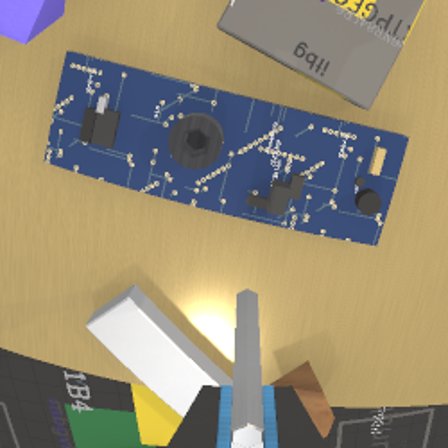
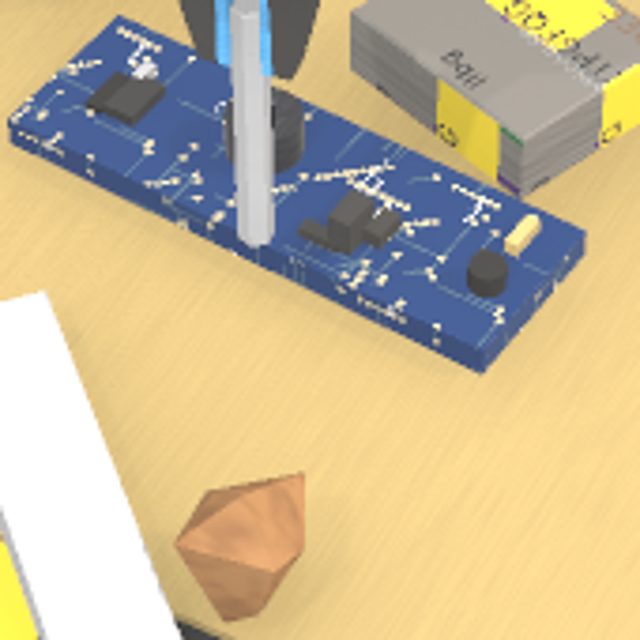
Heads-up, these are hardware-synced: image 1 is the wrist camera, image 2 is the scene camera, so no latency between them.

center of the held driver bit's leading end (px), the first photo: [247, 298]
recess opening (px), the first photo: [195, 142]
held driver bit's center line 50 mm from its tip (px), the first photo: [247, 424]
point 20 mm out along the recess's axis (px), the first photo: [185, 156]
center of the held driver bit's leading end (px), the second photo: [256, 236]
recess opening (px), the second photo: [263, 114]
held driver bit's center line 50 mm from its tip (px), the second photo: [249, 20]
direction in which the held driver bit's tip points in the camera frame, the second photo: [0.02, 0.70, 0.71]
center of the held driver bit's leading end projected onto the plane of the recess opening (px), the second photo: [257, 283]
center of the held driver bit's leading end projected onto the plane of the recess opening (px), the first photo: [247, 279]

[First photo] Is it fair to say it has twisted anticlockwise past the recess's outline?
Yes

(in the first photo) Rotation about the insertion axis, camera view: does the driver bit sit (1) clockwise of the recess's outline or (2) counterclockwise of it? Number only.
2

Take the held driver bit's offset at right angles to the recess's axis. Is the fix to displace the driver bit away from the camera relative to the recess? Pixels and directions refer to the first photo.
No

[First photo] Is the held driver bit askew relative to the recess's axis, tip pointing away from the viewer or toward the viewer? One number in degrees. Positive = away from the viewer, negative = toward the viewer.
0

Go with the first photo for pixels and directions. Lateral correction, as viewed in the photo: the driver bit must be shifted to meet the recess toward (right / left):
Left

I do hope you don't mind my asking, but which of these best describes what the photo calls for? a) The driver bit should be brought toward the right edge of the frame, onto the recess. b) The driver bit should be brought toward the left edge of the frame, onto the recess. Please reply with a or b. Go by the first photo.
b
